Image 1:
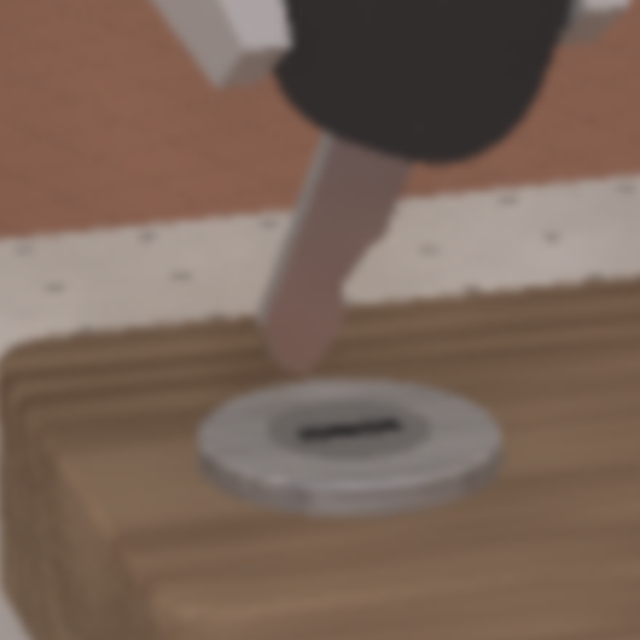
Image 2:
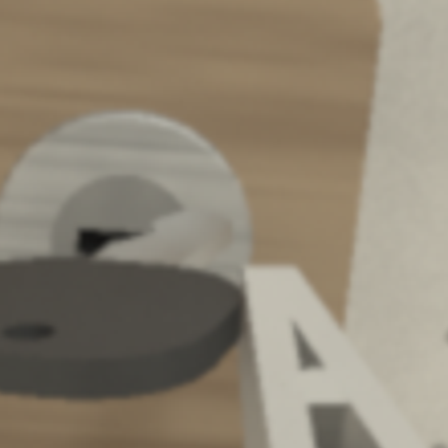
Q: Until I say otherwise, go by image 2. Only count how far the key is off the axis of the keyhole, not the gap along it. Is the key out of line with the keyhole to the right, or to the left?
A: right
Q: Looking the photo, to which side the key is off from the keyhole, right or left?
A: Right
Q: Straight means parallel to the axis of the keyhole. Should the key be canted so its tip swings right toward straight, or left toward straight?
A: Left
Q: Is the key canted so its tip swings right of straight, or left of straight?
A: Right
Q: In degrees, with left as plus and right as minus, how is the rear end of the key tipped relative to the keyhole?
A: +22.9°
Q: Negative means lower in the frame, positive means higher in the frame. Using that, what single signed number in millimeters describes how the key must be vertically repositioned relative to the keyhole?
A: -4.2 mm
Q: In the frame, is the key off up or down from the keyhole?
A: up
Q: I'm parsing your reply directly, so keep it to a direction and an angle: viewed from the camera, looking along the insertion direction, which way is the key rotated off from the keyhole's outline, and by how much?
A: counterclockwise 5.9°
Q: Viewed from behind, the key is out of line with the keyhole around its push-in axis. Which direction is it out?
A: Counterclockwise
